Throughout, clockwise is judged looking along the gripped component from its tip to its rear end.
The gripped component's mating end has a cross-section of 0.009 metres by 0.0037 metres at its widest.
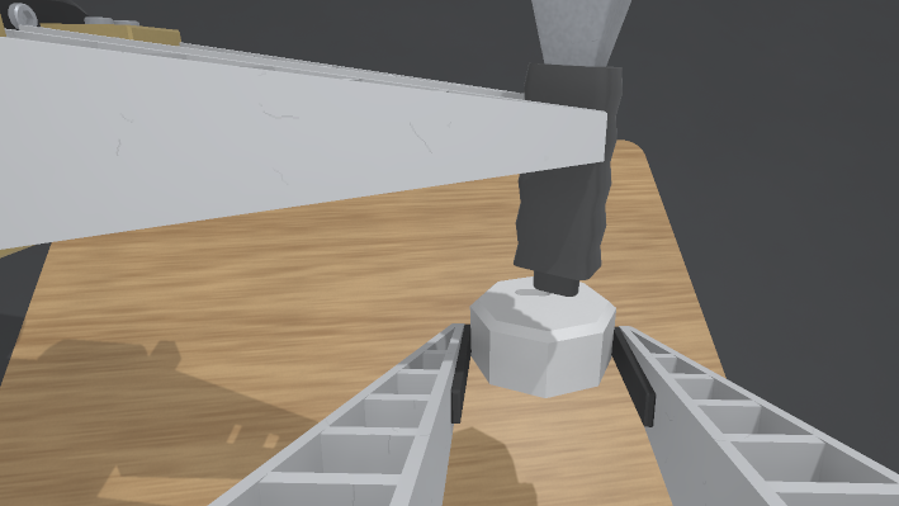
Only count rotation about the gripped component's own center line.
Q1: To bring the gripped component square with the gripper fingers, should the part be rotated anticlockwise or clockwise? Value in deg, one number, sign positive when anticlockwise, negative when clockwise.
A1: -26

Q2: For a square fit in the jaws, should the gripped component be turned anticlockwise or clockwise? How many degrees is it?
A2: 26° clockwise
